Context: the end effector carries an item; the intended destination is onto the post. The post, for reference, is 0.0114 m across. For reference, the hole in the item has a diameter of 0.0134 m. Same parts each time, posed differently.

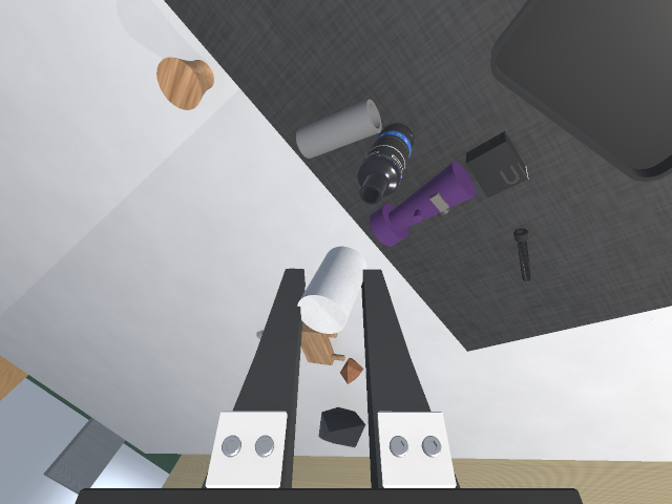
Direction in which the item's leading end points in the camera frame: [0.30, -0.55, 0.78]

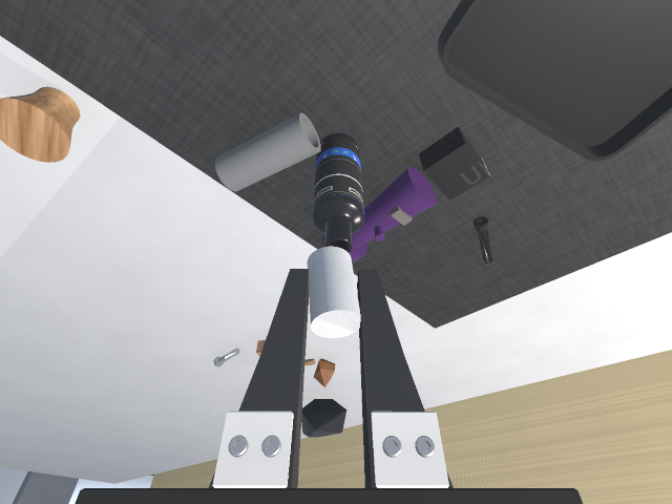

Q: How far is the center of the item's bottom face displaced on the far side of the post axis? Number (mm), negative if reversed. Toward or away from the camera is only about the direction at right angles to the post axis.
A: -4
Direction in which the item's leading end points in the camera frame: [-0.10, -0.71, 0.69]

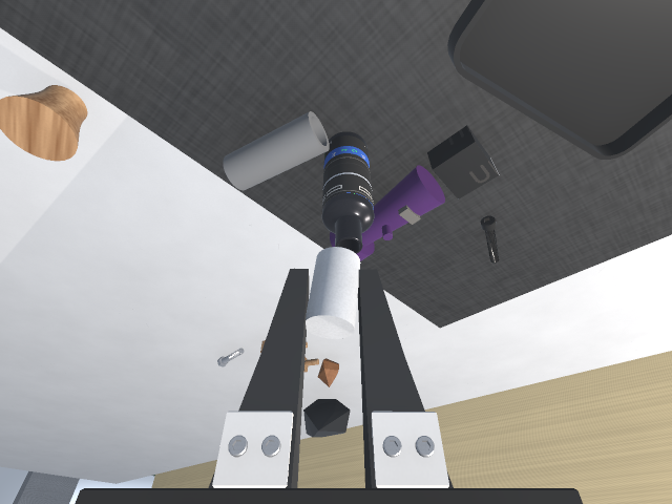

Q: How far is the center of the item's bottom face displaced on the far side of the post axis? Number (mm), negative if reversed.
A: -4
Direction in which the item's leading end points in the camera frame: [0.11, -0.77, 0.63]

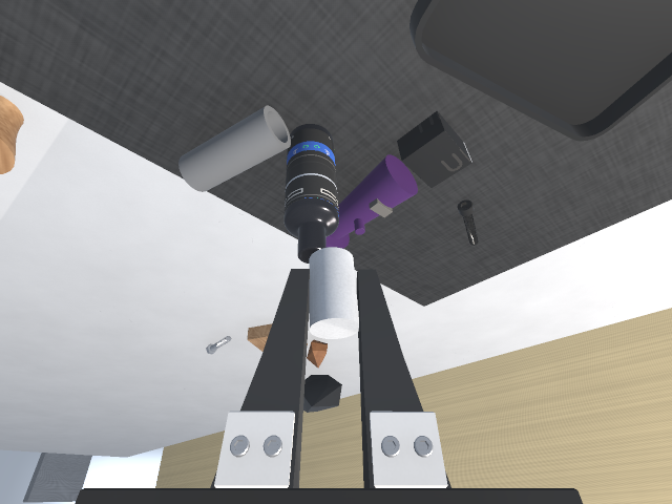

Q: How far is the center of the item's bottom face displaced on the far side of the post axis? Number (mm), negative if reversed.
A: -2
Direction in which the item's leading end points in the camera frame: [-0.05, -0.80, 0.60]

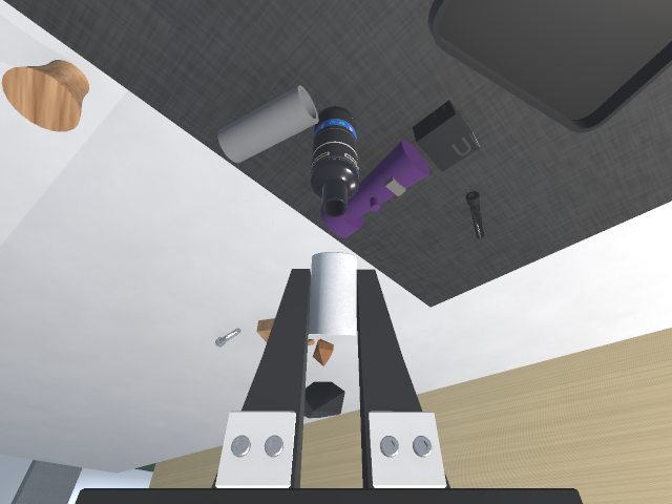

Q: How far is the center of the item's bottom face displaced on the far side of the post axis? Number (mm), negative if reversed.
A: -3
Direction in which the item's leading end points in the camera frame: [0.03, -0.97, 0.25]

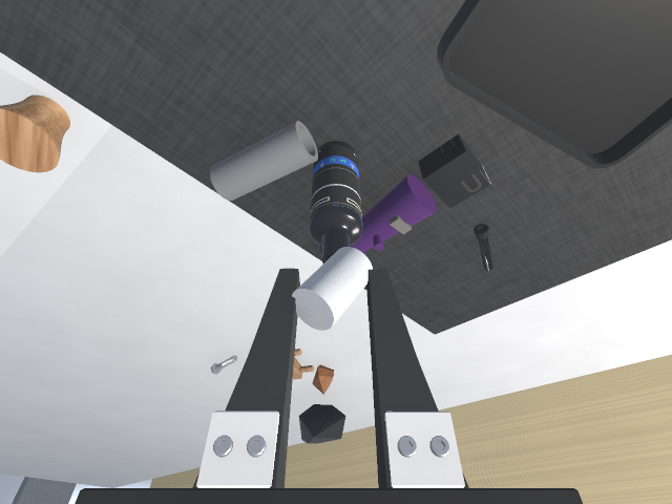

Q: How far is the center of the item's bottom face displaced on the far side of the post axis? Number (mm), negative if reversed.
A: -3
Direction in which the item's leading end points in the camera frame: [0.51, -0.48, 0.71]

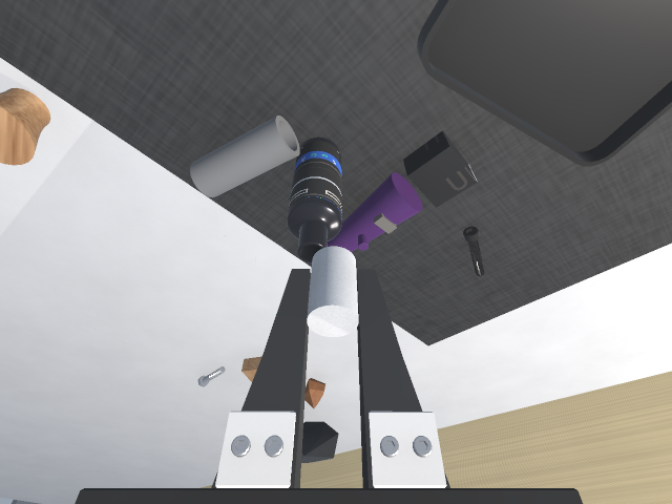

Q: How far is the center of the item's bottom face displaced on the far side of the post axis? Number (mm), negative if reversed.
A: +2
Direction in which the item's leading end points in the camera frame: [0.00, -0.66, 0.75]

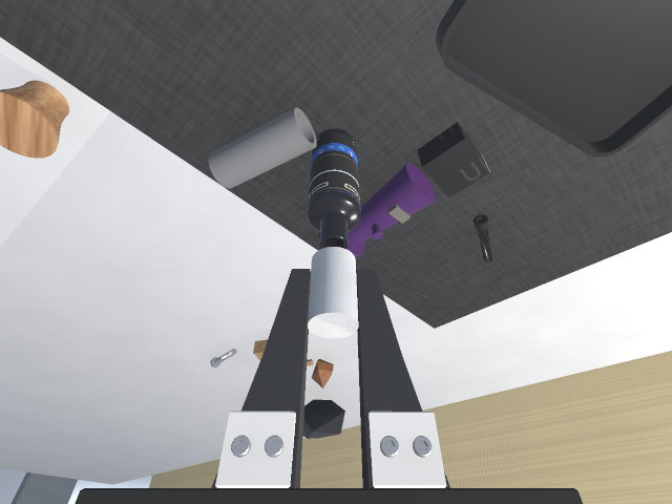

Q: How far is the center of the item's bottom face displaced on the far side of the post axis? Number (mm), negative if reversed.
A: 0
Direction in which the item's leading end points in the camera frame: [0.00, -0.74, 0.67]
